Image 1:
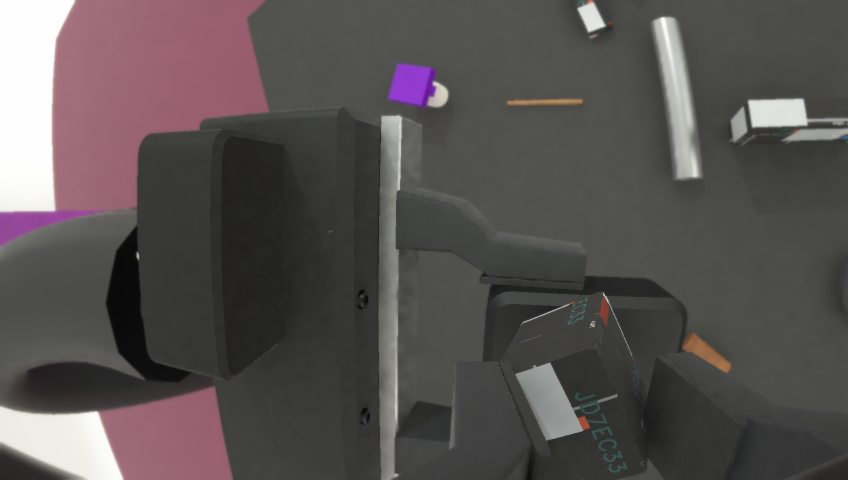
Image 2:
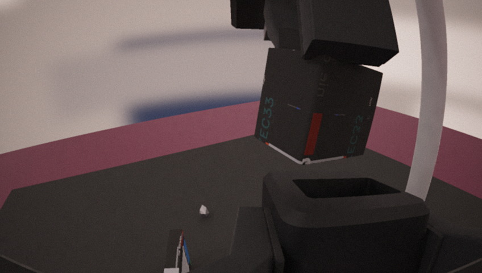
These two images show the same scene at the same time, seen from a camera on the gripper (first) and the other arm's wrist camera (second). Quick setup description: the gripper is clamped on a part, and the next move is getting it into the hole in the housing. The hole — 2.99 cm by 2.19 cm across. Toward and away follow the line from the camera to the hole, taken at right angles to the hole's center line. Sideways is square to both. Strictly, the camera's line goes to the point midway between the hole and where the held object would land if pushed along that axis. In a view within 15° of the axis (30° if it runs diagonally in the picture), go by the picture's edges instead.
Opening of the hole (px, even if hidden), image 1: (572, 384)
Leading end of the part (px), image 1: (586, 361)
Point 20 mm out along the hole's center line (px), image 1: (584, 425)
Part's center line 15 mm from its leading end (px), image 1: (577, 399)
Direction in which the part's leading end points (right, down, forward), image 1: [0.42, -0.23, 0.88]
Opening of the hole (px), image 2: (345, 186)
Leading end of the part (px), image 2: (311, 145)
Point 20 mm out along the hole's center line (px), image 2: (349, 120)
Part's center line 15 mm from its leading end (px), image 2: (322, 94)
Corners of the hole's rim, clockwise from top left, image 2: (290, 179), (369, 177), (404, 192), (308, 198)
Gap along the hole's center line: 12.3 mm
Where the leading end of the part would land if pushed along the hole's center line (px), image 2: (309, 187)
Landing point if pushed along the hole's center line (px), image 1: (577, 341)
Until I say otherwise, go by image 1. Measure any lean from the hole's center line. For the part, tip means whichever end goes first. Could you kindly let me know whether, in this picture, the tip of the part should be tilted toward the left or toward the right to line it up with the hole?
The tip should be tilted toward the left.
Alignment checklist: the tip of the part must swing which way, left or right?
left
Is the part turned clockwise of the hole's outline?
No.
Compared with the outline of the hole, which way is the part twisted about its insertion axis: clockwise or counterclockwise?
It's twisted counterclockwise.
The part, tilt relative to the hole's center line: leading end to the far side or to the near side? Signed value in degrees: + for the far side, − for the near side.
0
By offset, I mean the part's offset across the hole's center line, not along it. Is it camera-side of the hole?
Yes.
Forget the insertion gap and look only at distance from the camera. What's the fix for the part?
Move it away from the camera.
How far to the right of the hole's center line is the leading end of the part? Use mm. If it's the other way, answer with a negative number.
4.7
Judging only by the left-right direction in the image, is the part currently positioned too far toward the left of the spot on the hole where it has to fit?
No
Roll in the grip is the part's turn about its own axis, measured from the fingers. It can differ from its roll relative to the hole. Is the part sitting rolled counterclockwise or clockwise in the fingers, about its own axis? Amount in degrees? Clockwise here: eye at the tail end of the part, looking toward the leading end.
34 deg counterclockwise
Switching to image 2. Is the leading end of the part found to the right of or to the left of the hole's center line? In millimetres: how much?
10.9 mm left
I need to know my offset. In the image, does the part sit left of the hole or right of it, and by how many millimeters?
Left of it, 10.9 mm
